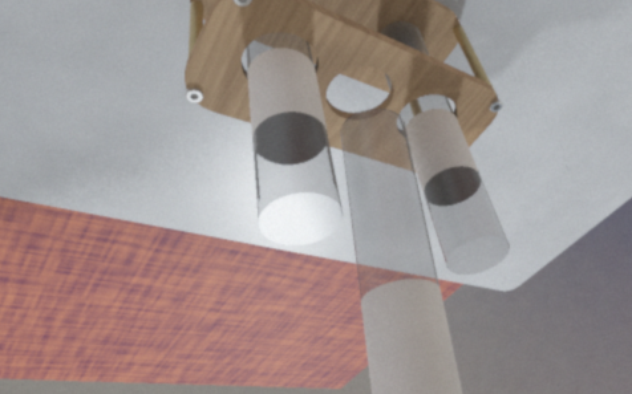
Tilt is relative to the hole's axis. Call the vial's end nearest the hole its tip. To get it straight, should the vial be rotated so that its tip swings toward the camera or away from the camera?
Away from the camera
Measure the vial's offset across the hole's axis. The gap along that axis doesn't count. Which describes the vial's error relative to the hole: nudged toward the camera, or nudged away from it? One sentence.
It's nudged toward the camera.
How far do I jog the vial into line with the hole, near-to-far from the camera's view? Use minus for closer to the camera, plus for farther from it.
+5.8 mm
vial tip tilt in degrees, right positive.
4
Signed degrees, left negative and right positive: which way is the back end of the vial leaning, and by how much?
-4°
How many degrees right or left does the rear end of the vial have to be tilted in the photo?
4° right.
